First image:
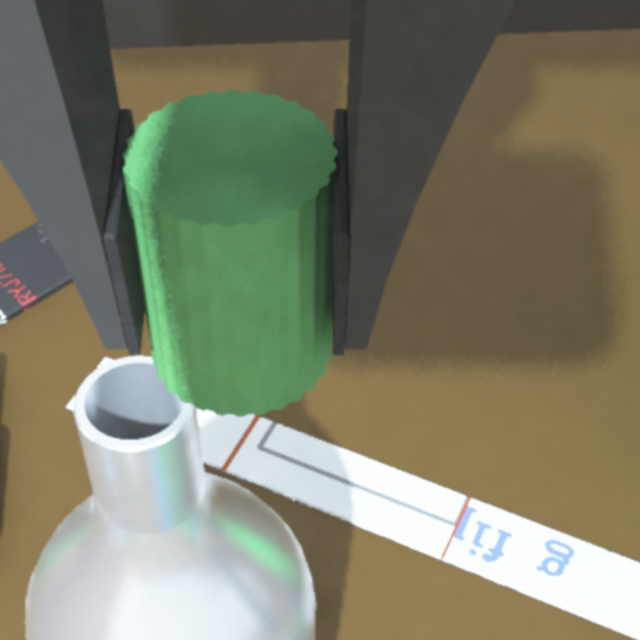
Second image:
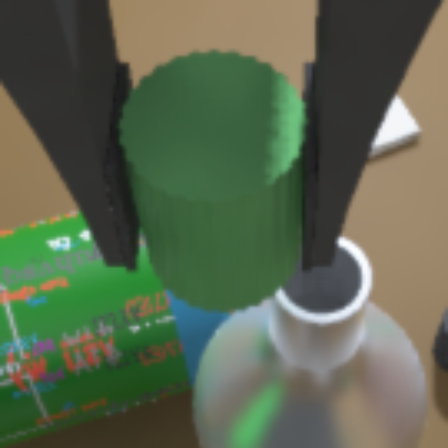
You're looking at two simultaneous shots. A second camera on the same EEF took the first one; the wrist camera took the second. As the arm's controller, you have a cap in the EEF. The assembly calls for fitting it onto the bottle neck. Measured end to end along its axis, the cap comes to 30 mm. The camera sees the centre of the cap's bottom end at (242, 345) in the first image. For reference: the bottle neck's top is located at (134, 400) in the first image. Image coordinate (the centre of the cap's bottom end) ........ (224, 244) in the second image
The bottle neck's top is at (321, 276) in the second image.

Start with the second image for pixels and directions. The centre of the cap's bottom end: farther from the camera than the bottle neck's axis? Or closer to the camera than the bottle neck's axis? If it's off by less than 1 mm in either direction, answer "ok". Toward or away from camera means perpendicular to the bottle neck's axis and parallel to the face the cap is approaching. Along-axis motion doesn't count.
ok
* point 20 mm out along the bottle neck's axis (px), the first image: (115, 291)
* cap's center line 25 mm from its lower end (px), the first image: (232, 188)
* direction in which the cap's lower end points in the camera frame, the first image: [0.00, 0.66, 0.75]
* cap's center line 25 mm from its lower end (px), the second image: (215, 145)
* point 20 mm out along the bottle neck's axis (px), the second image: (327, 210)
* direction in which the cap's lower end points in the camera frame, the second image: [0.00, 0.46, 0.89]
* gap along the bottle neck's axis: 10.4 mm
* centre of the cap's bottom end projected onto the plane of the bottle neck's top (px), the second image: (228, 277)
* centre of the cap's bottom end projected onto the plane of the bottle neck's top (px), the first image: (245, 399)
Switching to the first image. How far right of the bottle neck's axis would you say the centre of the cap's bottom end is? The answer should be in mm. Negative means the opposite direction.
14.1
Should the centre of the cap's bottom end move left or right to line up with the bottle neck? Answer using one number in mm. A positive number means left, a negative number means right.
14.1
